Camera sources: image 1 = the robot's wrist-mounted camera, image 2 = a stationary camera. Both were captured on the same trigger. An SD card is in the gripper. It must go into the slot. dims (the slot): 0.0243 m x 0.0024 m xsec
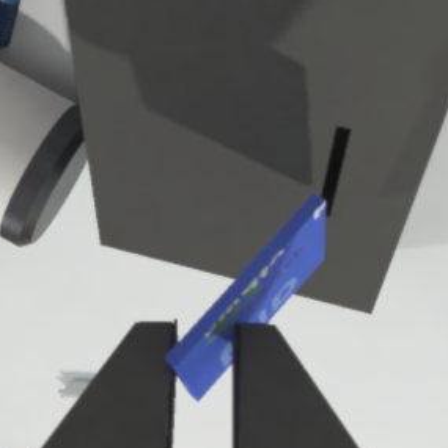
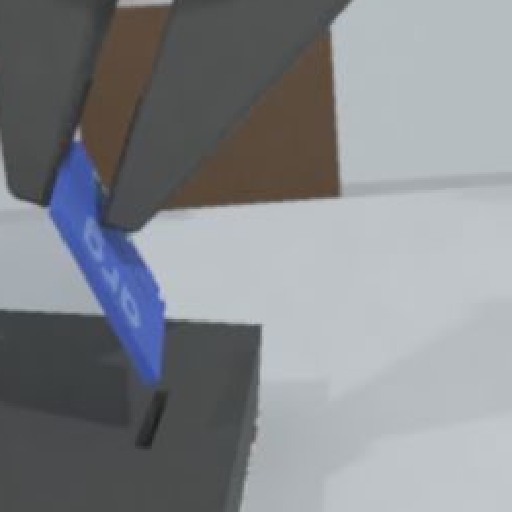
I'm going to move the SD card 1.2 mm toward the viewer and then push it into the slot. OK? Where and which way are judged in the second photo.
No. Swing the SD card's back end 28° to the right and 12° away from the viewer, pivoting on its leading end. Then make that move, and slide it straight in.
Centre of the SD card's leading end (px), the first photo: [320, 227]
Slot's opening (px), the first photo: [332, 174]
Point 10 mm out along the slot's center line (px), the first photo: [321, 221]
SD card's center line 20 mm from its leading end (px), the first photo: [236, 321]
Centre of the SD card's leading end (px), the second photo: [157, 341]
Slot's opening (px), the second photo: [152, 418]
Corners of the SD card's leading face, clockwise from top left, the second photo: [155, 305], [166, 300], [158, 381], [146, 386]
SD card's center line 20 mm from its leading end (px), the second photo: [99, 238]
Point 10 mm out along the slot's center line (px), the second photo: [155, 356]
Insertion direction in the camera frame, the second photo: [-0.06, 0.99, 0.12]
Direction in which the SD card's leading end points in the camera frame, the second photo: [0.40, 0.85, 0.34]
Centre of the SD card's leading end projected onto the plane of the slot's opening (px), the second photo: [153, 415]
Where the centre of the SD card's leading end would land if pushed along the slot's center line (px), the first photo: [334, 170]
